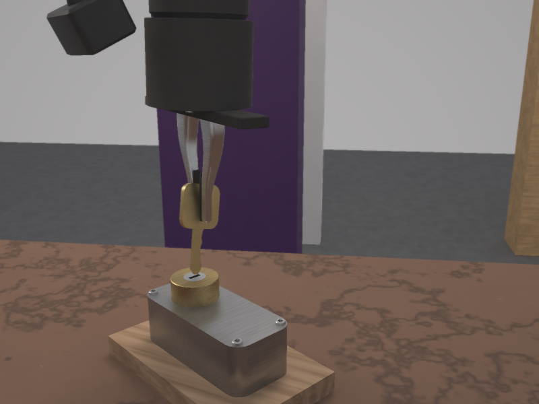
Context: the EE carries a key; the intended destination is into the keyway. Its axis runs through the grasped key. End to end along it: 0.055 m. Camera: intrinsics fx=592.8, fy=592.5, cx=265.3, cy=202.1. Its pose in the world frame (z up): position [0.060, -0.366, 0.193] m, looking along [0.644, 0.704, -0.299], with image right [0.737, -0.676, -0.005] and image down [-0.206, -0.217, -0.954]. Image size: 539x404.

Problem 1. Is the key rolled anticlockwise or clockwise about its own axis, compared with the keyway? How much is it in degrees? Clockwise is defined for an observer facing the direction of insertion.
Hard to tell from this view: somewhere between 10.0° clockwise and 28.0° anticlockwise. A closer look or another angle would help.
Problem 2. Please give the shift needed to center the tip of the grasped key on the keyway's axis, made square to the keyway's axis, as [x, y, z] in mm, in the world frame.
[0.3, 1.4, 0.0]
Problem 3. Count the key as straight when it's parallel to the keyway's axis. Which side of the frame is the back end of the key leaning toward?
Right
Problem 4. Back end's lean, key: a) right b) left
a
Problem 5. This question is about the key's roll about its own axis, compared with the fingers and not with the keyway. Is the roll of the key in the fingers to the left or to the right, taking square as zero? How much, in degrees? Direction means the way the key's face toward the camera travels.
Hard to tell from this view: somewhere between 7.0° left and 31.0° right. I'd look again from closer, or from another side.
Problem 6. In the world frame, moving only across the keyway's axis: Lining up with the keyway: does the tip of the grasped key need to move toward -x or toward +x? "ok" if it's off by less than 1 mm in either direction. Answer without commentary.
ok
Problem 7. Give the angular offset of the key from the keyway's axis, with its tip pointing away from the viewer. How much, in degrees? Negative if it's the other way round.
-16.5
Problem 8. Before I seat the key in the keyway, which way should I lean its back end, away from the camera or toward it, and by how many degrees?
Toward the camera, by 16.5 degrees.
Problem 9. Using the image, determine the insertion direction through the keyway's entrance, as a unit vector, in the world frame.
[0.00, 0.00, -1.00]
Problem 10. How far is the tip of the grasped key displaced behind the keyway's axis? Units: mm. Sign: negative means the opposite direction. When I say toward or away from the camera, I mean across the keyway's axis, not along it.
-1.4
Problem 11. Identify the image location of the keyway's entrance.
(194, 276)
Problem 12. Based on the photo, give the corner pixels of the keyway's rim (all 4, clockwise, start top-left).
(188, 277), (198, 274), (201, 275), (190, 279)
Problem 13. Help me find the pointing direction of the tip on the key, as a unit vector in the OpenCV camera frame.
[-0.07, 1.00, 0.00]
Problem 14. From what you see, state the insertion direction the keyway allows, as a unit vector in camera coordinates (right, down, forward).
[0.01, 0.95, 0.30]
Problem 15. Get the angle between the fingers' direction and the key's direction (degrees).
15.7
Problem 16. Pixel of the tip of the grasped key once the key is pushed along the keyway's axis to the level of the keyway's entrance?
(195, 277)
